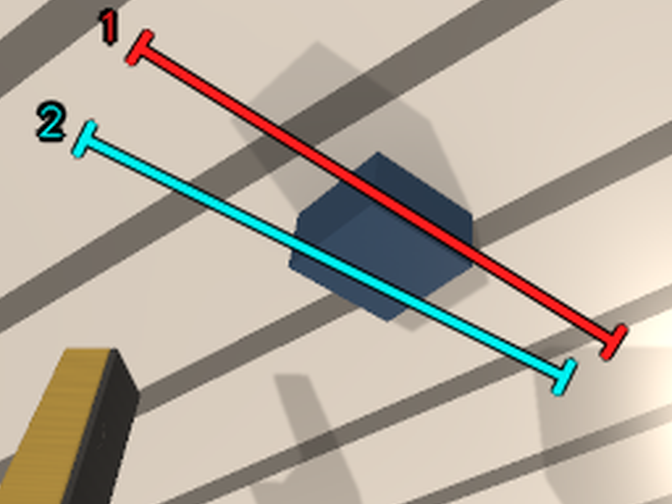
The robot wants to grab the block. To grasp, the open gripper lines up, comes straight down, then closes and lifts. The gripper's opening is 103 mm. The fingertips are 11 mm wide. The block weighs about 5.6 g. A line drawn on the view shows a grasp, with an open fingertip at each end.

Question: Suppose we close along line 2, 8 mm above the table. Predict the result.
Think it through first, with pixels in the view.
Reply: Open fingertips: [84, 138] and [564, 377]
Way in: clear.
The fingers overlap it by 5 mm from their tips.
Width at the pads: 22 mm
Once gripped, the pads press on it head-on.
Weight: about 5.6 g
Center of mass: [382, 240], 8 mm horizontally from the middle of where it's gripped
The pads can hold that.
Answer: It's held firmly, and lifts cleanly.
